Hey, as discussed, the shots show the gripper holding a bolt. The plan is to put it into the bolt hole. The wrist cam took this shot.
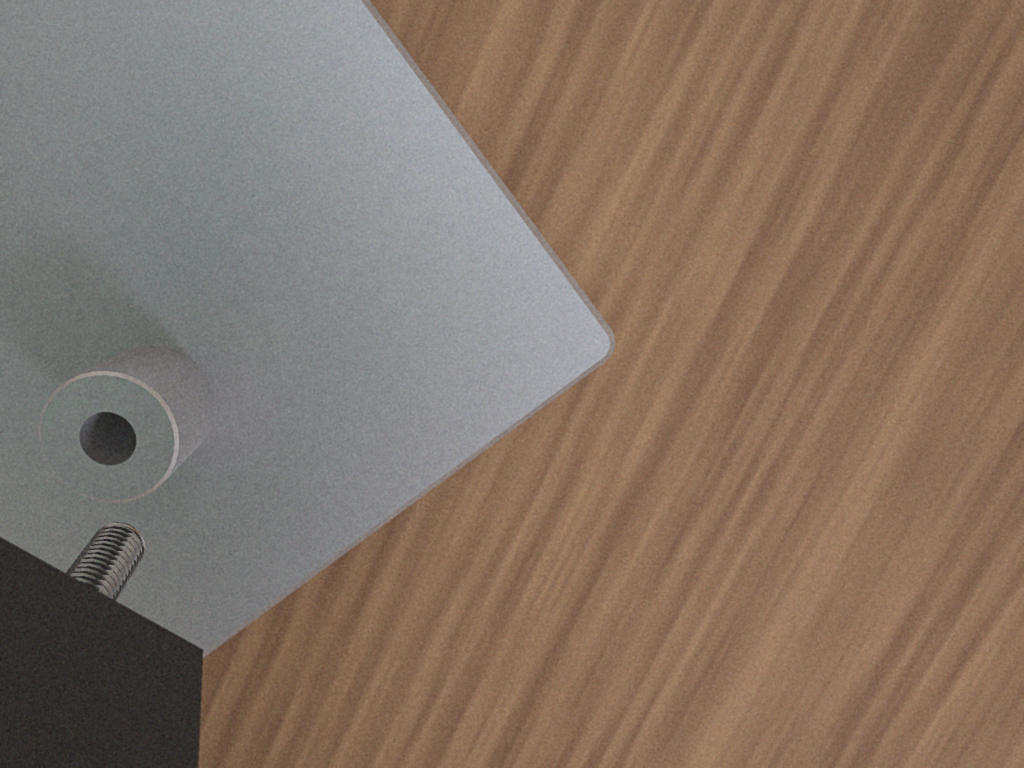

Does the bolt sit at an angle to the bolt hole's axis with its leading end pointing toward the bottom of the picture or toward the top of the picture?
Up
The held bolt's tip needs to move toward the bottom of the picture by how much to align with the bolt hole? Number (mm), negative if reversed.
-4.9
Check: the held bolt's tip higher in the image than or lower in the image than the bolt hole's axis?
Lower
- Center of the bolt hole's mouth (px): (107, 438)
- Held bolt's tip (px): (120, 543)
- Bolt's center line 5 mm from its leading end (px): (101, 571)
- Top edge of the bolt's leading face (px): (117, 521)
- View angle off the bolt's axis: 34°
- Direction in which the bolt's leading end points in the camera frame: [-0.06, -0.33, 0.94]
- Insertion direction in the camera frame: [-0.05, -0.22, 0.97]
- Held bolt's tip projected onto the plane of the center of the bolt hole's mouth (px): (182, 477)
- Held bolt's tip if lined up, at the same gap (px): (28, 497)
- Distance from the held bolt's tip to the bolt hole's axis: 9.4 mm
